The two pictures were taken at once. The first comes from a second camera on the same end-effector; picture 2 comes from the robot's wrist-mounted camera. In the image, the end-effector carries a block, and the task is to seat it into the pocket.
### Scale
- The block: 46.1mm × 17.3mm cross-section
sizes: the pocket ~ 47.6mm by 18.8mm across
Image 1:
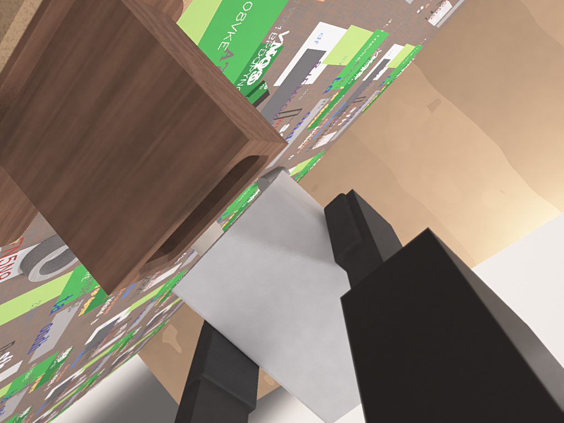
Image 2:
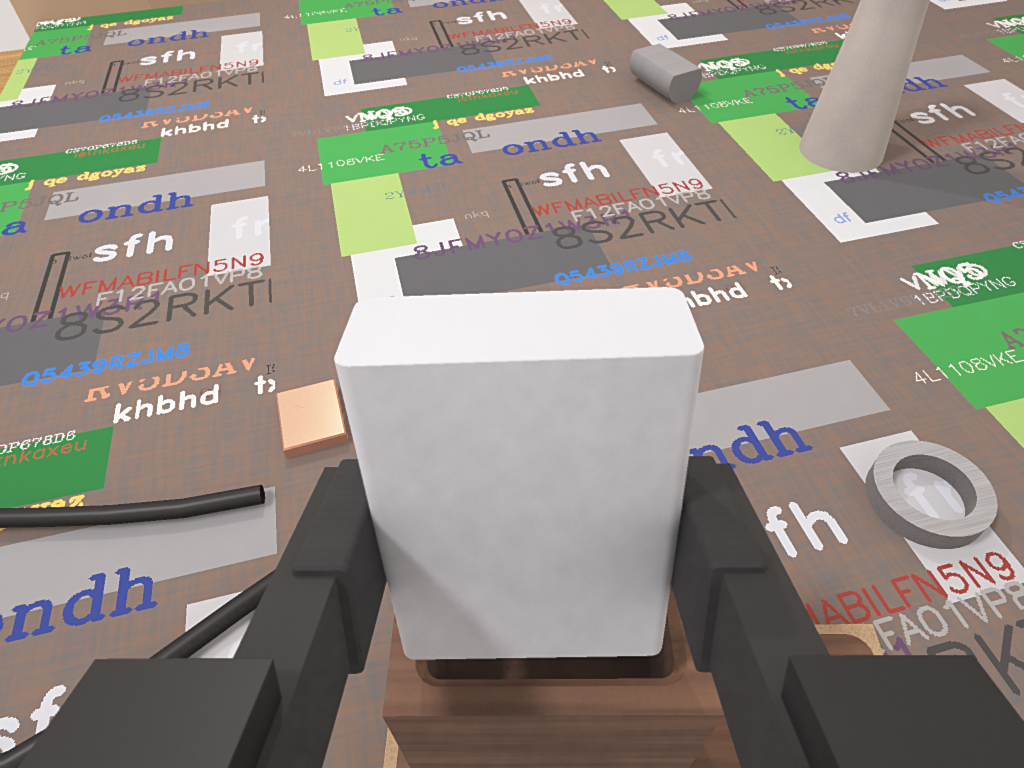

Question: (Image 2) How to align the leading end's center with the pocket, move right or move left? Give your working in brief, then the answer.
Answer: Leading end at (531, 615), pocket at (549, 626)
Gap along the axis ≈ 8.4 mm
Pushed straight in, it lands at (531, 633)
Its miss has a component of 17.5 px left
Scale that way ≈ 5.11 px/mm
Offset = 17.5 / 5.11 = 3.4 mm
Answer: Right
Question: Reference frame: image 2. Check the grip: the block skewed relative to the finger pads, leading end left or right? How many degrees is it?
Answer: Right, 2°
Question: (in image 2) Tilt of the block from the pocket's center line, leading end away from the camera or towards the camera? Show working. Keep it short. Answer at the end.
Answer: If it were straight, the block would be seen about 23° from end-on
It's seen about 35° from end-on
Its tail end leans 35 - 23 = 12° away from the camera, so its leading end points towards the camera
Answer: Towards
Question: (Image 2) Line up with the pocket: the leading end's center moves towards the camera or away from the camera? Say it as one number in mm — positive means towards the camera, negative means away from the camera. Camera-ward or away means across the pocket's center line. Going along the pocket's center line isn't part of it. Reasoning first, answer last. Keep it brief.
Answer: Image 2: leading end at (531, 615), pocket at (549, 626)
Image 1: leading end at (226, 230), pocket at (203, 216)
Let g be the gap along the axis, d the offset away from image 2's camera, and s the offset to the right in image 2
s ≈ -3.4 mm
In image 2 it looks 1.7 mm out along the axis: 0.38 g + 0.92 d + 0.03 s = 1.7
In image 1 it looks 7.5 mm out along the axis: 0.97 g + 0.2 d + 0.1 s = 7.5
Solving: g = 8.4 mm, d = -1.5 mm
Answer: -1.5
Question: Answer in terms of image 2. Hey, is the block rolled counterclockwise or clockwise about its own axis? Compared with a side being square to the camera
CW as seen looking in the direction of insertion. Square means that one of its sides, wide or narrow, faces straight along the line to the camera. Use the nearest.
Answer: Clockwise
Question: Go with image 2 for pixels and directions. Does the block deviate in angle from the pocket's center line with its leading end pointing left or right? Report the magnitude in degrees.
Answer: Right, 2°
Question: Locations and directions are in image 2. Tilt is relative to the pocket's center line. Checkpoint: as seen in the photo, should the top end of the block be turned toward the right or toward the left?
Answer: right
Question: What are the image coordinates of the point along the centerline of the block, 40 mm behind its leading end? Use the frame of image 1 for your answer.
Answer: (325, 318)
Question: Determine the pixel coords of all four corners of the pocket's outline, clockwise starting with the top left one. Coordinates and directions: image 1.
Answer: (242, 160), (266, 159), (174, 257), (138, 273)
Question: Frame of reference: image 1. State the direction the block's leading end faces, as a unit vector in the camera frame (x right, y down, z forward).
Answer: [-0.73, -0.68, -0.09]
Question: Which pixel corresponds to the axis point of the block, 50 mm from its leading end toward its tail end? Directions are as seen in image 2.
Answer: (521, 403)
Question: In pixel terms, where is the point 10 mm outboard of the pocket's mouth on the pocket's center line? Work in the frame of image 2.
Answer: (550, 604)
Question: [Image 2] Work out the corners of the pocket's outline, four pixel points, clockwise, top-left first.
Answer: (432, 582), (664, 580), (678, 674), (424, 676)
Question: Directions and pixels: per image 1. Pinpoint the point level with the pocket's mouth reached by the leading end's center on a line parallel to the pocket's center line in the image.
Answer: (208, 208)
